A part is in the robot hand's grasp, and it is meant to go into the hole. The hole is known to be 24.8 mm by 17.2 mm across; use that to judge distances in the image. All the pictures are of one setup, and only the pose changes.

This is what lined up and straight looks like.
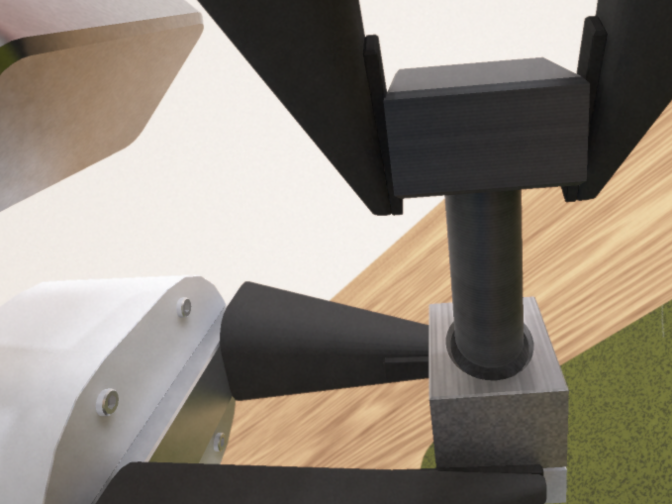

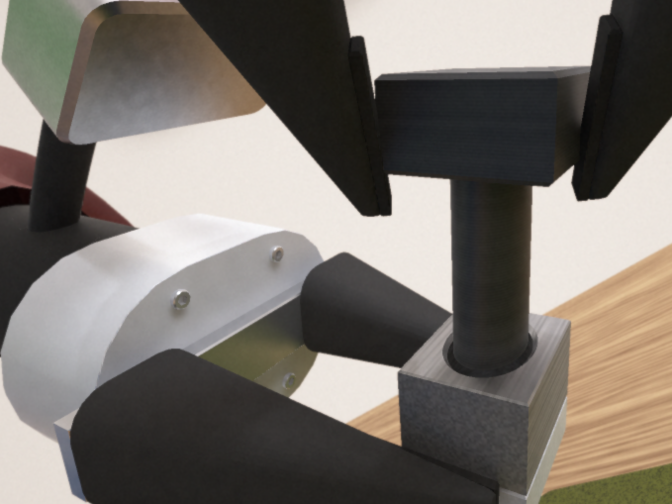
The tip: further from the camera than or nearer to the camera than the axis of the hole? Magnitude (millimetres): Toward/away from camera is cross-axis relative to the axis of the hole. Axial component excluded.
0 mm
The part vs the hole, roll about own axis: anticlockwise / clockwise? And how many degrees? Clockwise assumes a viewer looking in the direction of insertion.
0°
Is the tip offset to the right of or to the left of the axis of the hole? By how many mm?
0 mm

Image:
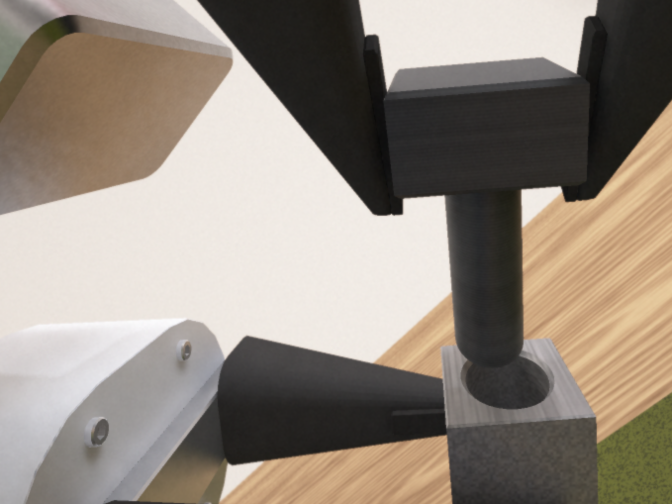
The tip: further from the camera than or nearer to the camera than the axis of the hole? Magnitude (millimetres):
7 mm further
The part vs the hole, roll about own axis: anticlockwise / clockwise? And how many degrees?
1° clockwise
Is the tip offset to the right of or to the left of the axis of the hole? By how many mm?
3 mm left

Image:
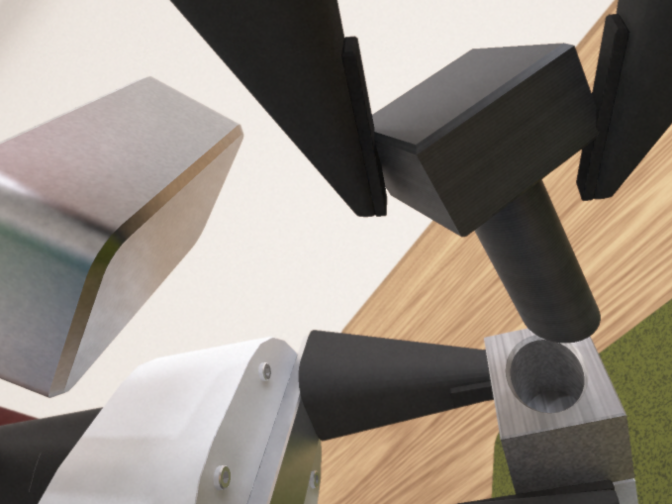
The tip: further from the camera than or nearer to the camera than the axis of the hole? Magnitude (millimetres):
1 mm nearer
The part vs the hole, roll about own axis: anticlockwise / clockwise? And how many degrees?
26° anticlockwise
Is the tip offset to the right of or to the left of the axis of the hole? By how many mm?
5 mm right

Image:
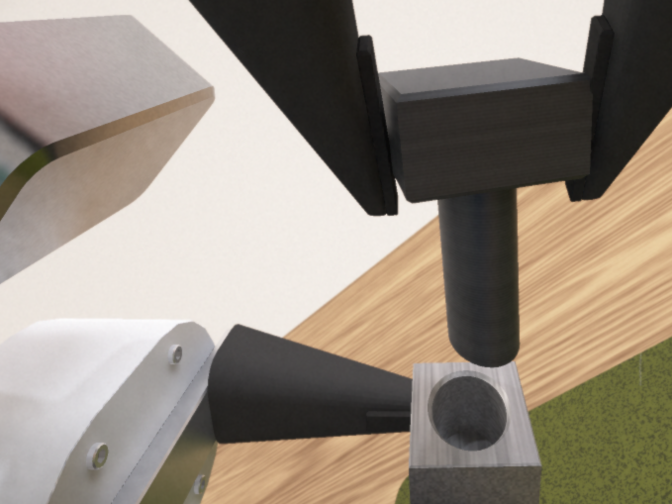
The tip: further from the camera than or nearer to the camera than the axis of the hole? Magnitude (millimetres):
1 mm further
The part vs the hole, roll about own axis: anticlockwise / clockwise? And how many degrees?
12° anticlockwise
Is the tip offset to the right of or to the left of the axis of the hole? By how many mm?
3 mm right
